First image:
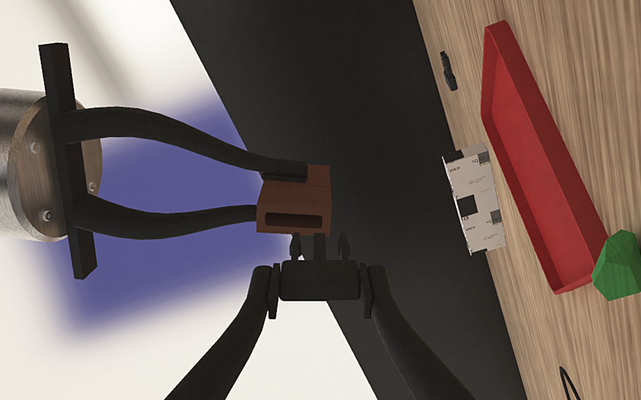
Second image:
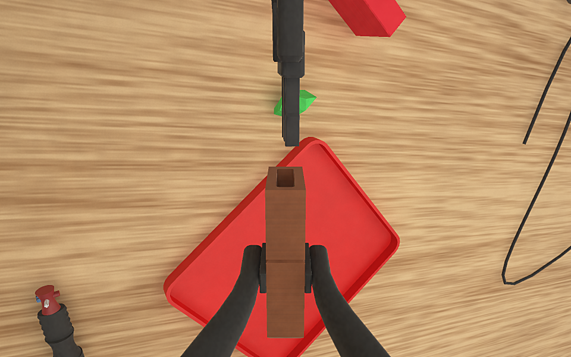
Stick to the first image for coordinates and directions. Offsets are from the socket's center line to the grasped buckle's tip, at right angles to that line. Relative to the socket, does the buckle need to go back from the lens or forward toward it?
Forward toward the lens, 1.8 mm.
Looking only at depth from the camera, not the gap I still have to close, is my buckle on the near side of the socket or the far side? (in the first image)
It's on the far side.
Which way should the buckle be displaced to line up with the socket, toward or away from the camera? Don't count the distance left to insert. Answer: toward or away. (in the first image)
toward
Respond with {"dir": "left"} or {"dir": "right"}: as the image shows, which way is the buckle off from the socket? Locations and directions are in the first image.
{"dir": "right"}
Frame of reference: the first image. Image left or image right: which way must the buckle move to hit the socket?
Image left
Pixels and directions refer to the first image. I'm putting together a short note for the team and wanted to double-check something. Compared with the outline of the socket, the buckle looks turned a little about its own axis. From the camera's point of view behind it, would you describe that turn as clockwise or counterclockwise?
Counterclockwise
